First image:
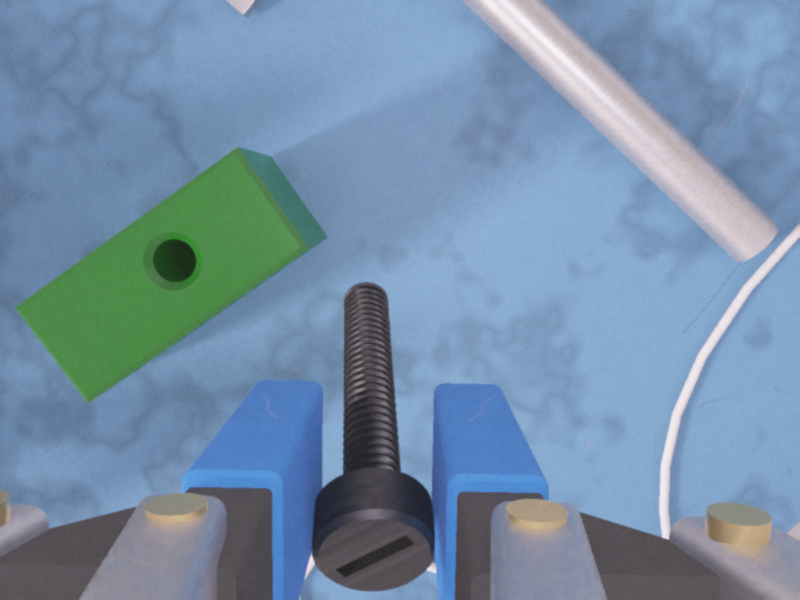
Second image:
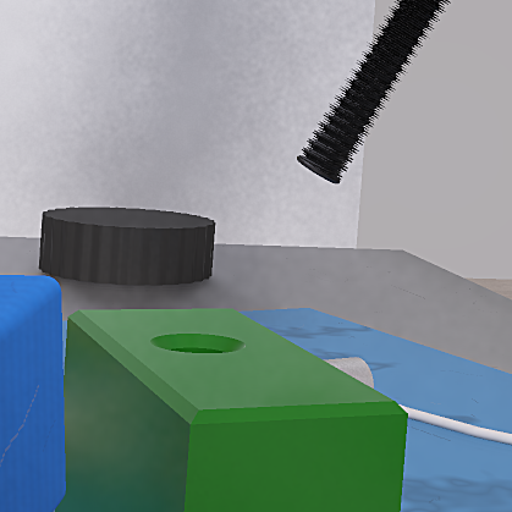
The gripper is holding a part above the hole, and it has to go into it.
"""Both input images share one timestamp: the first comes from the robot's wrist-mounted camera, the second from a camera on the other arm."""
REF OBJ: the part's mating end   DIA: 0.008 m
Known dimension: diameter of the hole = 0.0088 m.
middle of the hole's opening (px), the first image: [172, 261]
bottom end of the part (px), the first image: [366, 299]
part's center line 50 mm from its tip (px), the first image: [373, 524]
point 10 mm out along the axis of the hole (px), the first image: [157, 265]
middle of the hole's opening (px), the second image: [198, 343]
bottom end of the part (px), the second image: [317, 171]
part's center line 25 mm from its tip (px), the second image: [402, 33]
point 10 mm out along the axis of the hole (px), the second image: [203, 264]
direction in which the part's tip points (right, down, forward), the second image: [-0.53, 0.85, 0.04]
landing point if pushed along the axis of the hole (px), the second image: [307, 299]
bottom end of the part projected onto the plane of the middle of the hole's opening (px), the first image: [370, 286]
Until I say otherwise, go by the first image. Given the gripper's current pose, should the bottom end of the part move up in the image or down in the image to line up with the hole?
up
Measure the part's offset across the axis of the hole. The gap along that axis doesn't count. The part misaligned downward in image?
Yes
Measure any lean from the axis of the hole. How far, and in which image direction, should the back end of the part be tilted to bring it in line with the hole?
3° to the left
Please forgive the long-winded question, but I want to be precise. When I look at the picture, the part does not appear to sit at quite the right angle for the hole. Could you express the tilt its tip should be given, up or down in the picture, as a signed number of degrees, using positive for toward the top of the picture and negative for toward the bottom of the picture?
-27°
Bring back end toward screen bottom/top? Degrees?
Toward screen top, 27°
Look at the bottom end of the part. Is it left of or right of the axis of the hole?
right
